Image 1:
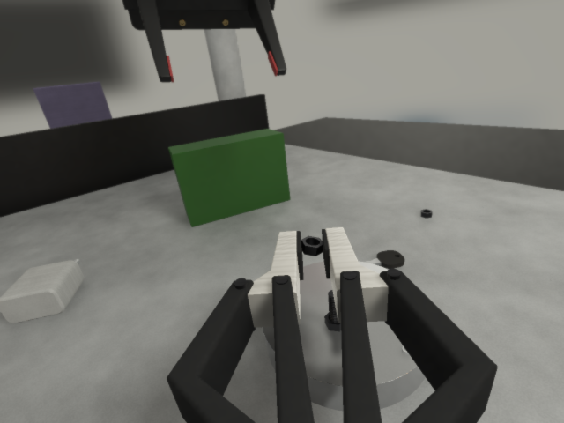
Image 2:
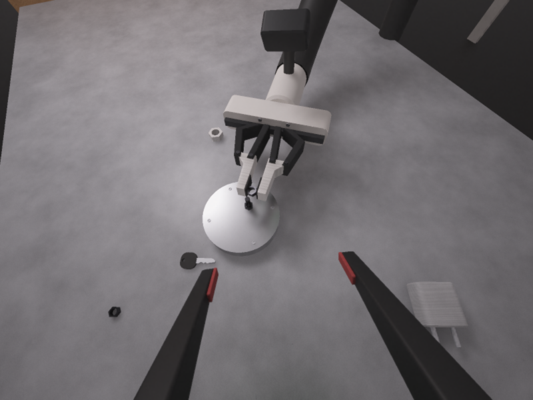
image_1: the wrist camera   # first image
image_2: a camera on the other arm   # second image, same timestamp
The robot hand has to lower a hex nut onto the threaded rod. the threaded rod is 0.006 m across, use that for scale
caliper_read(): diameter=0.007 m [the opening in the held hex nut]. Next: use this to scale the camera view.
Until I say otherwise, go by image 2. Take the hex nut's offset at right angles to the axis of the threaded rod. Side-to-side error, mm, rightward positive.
7.1 mm
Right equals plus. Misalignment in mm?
7.1 mm
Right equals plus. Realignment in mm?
-7.1 mm
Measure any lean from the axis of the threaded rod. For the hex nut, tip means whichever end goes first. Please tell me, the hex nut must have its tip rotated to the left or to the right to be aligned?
To the left.
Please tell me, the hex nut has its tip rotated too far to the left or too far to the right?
Too far to the right.
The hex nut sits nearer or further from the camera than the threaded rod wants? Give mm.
Nearer, 7.0 mm.
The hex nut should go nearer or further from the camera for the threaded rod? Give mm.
Further, 7.0 mm.
